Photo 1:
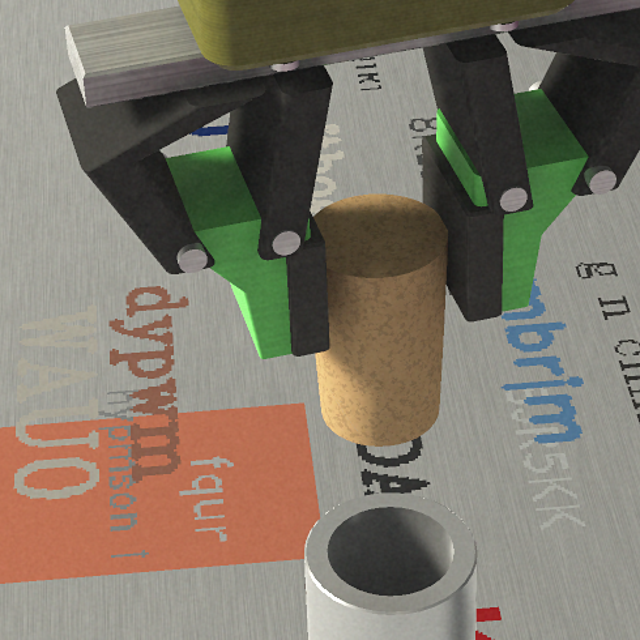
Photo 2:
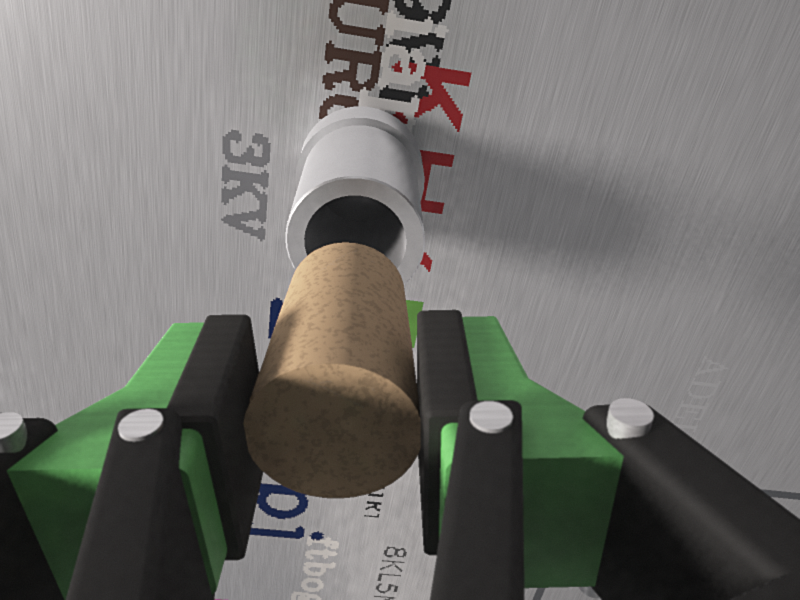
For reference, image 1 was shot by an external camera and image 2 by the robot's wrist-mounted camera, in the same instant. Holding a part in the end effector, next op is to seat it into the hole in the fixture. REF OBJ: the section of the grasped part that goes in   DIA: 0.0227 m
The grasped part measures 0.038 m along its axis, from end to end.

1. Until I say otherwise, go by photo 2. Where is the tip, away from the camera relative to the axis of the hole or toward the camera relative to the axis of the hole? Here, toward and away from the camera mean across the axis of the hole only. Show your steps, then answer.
Photo 2: tip at (347, 293), hole at (355, 243)
Photo 1: tip at (380, 407), hole at (390, 550)
Let g be the gap along the axis, d the offset away from photo 2's camera, and s the offset to the right in photo 2
s ≈ -0.7 mm
In photo 2 it looks 9.4 mm out along the axis: 0.44 g + 0.9 d = 9.4
In photo 1 it looks 25.2 mm out along the axis: 0.71 g - 0.69 d + 0.11 s = 25.2
Solving: g = 31.0 mm, d = -4.7 mm
So: toward
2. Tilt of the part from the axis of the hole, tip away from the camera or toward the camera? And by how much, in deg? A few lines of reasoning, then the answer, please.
If it were straight, the part would be seen about 31° from end-on
It's seen about 31° from end-on
Its tail end leans 31 - 31 = 0°
So: 0 degrees
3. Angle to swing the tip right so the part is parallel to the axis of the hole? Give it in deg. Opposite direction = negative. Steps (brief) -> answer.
Tip at (347, 293)
30 mm back along its center line: (337, 398)
If it were straight, that would be at (338, 399)
The difference has a component of 1.5 px left
At about 6.94 px/mm, that's 1.5 / 6.94 = 0.2 mm
Its tail end leans asin(0.2 / 30) = 0° that way
So: 0
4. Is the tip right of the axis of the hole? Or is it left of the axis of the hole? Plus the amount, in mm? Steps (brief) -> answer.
Tip at (347, 293), hole at (355, 243)
Gap along the axis ≈ 30.9 mm
Pushed straight in, it lands at (353, 224)
Its miss has a component of 3.2 px left
Scale that way ≈ 4.43 px/mm
Offset = 3.2 / 4.43 = 0.7 mm
So: left, 0.7 mm
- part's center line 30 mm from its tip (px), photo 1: (376, 272)
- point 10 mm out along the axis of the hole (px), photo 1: (389, 510)
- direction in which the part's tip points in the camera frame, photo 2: [-0.02, -0.51, 0.86]
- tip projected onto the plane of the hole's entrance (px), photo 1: (382, 533)
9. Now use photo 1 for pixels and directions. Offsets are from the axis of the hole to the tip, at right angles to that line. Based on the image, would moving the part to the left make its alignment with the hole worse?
Yes
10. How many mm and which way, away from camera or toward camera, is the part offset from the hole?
4.6 mm away from the camera.
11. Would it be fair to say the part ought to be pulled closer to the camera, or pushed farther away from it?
pulled
